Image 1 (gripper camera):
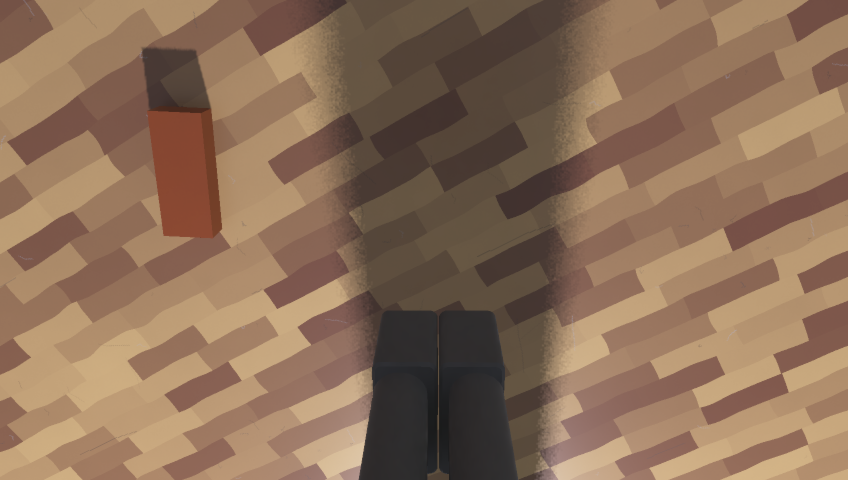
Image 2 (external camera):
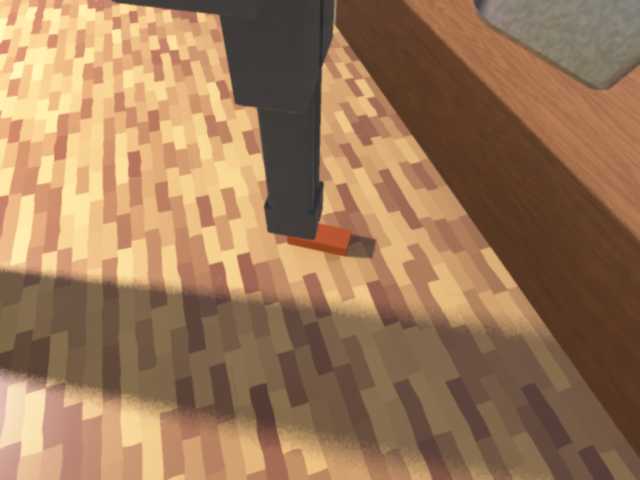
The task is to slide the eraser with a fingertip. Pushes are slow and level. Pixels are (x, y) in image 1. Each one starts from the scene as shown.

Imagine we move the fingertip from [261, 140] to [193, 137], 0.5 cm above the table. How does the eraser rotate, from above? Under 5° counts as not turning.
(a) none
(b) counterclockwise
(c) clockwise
b

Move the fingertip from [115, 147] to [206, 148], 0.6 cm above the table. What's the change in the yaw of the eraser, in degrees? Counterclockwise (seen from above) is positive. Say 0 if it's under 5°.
-42

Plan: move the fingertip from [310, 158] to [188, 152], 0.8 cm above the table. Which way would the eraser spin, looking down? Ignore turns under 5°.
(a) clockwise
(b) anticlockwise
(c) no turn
b

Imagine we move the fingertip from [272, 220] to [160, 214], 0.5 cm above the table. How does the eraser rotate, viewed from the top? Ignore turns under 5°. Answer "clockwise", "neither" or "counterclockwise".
clockwise

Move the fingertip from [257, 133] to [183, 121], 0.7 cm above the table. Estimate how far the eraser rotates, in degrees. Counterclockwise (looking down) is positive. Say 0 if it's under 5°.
32

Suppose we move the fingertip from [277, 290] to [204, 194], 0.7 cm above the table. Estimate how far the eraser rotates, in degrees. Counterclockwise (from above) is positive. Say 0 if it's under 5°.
-20

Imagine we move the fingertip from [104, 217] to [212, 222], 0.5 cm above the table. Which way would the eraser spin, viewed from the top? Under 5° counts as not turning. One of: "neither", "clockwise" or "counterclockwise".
counterclockwise

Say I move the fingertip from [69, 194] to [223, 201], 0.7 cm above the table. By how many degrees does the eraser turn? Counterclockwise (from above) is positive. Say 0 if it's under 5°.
53

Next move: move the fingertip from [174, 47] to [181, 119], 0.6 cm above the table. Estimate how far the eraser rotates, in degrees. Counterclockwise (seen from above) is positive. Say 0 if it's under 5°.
0

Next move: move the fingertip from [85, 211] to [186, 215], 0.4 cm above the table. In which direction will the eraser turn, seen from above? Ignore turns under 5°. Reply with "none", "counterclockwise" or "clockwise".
counterclockwise

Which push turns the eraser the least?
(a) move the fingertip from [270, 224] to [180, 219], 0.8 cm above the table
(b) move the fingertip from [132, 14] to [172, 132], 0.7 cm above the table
(b)
